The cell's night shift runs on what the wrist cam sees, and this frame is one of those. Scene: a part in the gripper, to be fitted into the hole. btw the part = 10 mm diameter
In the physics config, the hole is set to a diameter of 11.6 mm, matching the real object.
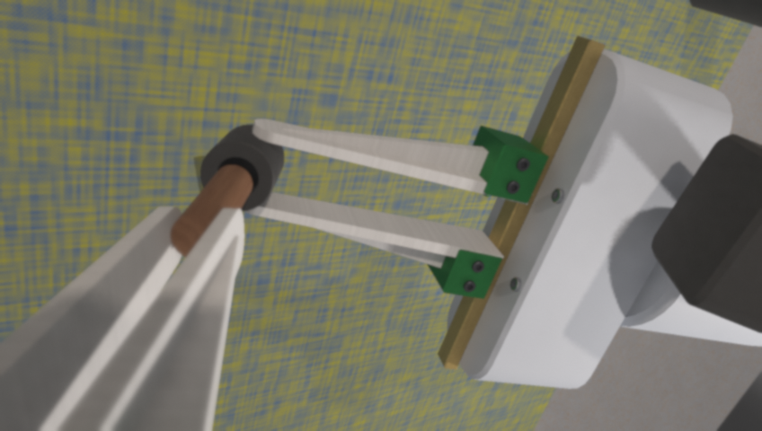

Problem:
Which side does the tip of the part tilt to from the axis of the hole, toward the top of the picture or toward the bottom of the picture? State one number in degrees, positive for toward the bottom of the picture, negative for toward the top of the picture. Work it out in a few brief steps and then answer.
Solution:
Tip at (233, 183)
30 mm back along its center line: (204, 224)
If it were straight, that would be at (204, 224)
The difference has a component of 0.0 px toward the bottom of the picture
At about 4.36 px/mm, that's 0.0 / 4.36 = 0.0 mm
Its tail end leans asin(0.0 / 30) = 0° that way
Answer: 0
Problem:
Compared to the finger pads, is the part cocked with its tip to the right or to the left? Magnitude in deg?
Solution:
0°
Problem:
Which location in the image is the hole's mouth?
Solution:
(237, 177)
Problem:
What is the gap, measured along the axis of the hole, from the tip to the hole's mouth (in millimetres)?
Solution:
5.1
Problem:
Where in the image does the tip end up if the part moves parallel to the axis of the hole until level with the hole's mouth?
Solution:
(237, 177)
